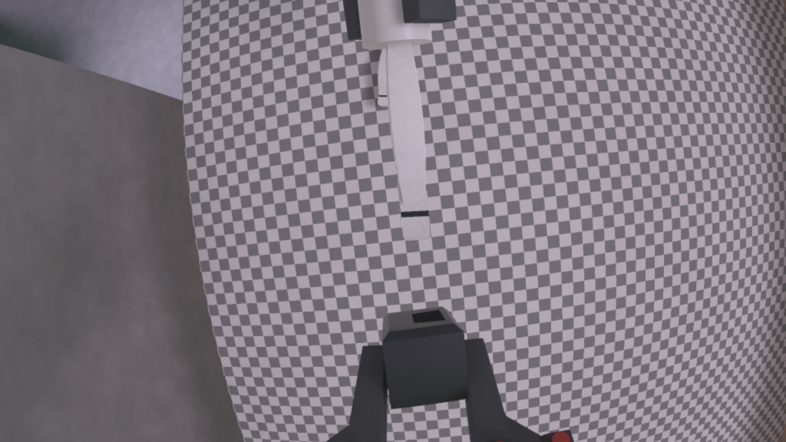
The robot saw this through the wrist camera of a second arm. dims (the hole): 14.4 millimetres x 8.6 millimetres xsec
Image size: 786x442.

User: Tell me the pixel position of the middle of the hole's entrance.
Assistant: (427, 316)
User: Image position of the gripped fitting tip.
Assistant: (415, 233)
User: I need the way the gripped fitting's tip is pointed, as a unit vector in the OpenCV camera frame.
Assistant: [0.10, 0.93, 0.36]
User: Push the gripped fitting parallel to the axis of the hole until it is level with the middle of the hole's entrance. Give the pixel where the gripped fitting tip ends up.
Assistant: (424, 310)
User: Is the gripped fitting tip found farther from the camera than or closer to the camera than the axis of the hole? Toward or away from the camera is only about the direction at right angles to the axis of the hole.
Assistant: farther
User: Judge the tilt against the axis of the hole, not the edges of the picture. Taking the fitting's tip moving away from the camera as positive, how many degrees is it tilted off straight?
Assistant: 21.9°
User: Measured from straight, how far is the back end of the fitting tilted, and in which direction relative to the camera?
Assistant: 21.9°, toward the camera
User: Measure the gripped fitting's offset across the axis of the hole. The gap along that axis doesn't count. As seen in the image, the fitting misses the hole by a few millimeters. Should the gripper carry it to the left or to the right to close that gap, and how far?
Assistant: To the right, 0.8 mm
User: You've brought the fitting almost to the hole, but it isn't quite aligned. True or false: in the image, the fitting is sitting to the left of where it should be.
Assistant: True
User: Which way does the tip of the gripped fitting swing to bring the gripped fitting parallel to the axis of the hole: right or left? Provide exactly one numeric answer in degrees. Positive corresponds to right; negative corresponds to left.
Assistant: 1.8
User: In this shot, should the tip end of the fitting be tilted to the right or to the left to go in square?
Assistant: It should be tilted to the right.
